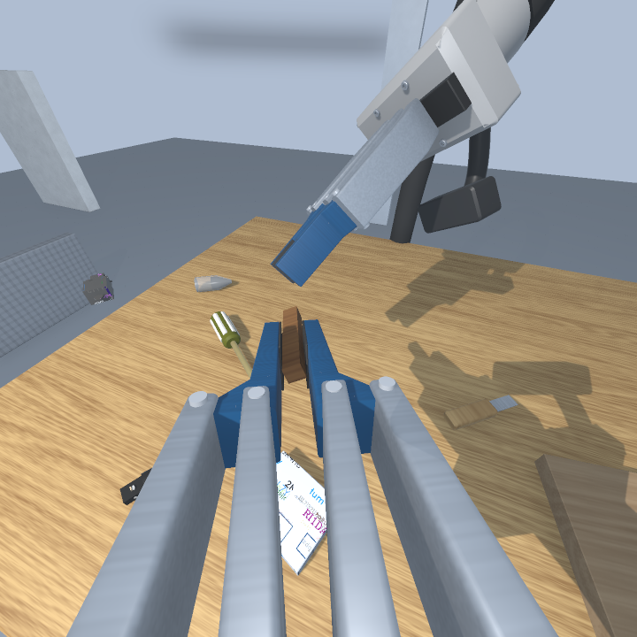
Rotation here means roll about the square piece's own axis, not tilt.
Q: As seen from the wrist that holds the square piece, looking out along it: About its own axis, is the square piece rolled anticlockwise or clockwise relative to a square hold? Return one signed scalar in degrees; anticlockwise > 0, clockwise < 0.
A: 18
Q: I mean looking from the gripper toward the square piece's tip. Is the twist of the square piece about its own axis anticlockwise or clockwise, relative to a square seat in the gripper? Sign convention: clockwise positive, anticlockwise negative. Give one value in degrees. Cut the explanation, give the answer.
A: -18
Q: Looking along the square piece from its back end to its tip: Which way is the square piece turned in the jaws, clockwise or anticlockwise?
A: anticlockwise
